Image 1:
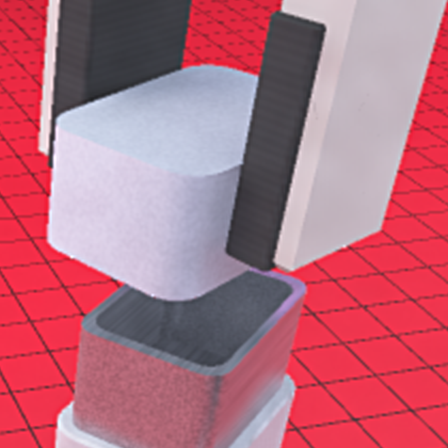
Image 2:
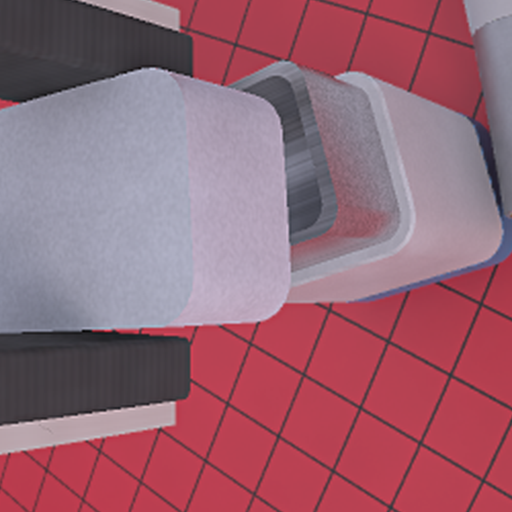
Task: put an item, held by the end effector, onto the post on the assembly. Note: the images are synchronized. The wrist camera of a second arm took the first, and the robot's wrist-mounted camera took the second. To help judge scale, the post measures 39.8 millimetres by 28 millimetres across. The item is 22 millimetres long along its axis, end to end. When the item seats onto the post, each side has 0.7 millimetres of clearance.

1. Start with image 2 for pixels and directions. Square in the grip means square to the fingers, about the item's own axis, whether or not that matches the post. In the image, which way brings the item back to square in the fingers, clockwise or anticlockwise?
clockwise

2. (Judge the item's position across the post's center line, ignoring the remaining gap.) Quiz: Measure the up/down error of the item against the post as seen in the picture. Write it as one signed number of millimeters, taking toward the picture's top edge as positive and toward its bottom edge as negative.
-7 mm

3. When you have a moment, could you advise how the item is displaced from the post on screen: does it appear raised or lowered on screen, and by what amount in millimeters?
Lowered, 7 mm

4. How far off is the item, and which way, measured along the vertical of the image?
7 mm toward the bottom

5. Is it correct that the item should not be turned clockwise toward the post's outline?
Yes

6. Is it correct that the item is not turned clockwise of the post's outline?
No

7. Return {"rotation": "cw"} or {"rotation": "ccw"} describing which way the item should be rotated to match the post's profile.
{"rotation": "ccw"}
